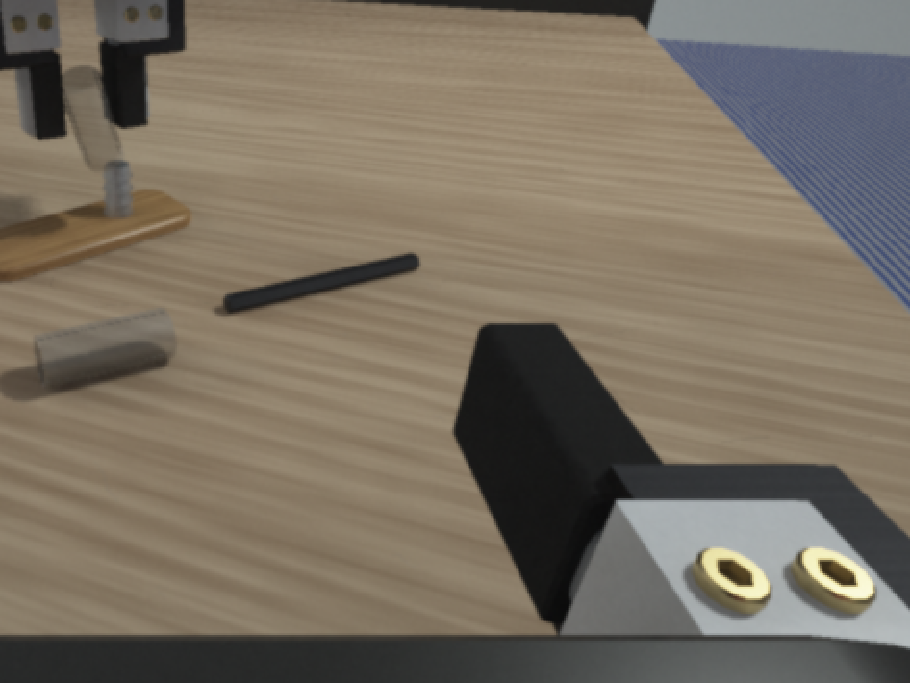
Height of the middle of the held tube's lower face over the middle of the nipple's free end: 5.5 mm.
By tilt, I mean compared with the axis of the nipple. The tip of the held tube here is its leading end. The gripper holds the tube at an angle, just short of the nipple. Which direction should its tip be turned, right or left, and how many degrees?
Left, 11.5 degrees
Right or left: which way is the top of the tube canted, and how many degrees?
Left, 11.5 degrees
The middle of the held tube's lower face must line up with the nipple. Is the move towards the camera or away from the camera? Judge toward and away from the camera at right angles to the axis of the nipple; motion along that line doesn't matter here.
away
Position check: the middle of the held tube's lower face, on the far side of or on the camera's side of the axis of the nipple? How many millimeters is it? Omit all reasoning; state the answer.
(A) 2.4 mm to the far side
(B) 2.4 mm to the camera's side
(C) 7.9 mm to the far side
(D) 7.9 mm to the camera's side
D
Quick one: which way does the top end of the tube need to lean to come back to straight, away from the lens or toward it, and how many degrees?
Away from the lens, 22.7°
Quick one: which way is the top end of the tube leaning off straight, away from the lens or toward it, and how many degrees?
Toward the lens, 22.7°
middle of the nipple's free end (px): x=117, y=164
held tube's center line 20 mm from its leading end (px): x=90, y=117
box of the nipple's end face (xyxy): [105, 159, 129, 168]
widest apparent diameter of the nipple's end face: 24 px
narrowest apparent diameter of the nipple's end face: 9 px
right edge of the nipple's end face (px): x=129, y=163
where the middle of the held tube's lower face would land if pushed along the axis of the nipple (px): x=105, y=172
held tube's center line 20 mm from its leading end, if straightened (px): x=102, y=104
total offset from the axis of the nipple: 9.1 mm
